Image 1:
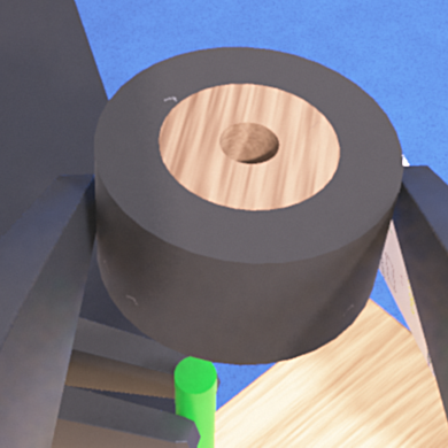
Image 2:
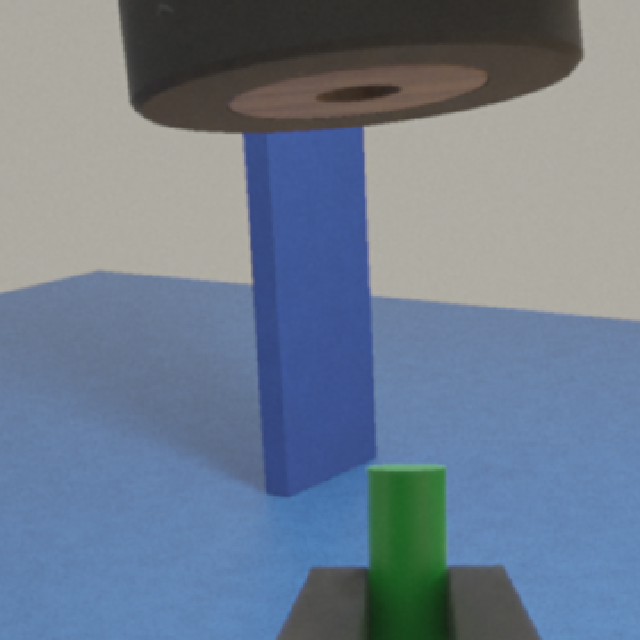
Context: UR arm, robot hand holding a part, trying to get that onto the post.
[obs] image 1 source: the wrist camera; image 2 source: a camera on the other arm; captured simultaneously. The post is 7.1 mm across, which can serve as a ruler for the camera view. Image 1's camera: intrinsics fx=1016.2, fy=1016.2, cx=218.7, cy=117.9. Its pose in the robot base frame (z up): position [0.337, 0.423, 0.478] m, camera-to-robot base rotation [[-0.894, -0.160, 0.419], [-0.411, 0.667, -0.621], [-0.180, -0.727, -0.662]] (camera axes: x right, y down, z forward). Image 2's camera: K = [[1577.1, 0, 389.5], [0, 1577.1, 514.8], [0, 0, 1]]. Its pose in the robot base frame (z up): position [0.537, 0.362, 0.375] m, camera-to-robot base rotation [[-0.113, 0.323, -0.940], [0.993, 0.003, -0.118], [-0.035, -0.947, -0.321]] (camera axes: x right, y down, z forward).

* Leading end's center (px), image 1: (237, 249)
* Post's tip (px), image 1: (195, 374)
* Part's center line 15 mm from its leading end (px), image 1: (245, 177)
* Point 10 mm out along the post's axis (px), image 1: (195, 344)
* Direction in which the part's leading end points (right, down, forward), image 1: [-0.06, 0.74, 0.67]
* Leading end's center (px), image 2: (358, 93)
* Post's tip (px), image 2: (406, 467)
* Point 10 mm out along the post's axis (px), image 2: (405, 353)
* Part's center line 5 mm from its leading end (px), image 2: (352, 36)
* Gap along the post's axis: 33.0 mm
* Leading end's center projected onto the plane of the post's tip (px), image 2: (363, 463)
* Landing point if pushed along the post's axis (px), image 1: (231, 363)
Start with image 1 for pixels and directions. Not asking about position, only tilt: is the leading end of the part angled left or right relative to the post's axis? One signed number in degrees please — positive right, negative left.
-2.6
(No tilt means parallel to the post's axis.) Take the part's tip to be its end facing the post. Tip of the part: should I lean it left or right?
Right.
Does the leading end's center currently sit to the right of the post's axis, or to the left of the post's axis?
Right
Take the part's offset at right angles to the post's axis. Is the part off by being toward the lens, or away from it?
Away from the lens, 2.3 mm.
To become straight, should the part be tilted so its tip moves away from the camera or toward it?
It should be tilted so its tip moves away from the camera.
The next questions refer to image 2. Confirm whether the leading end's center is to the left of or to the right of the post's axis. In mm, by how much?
3.9 mm left
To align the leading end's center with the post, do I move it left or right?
Right
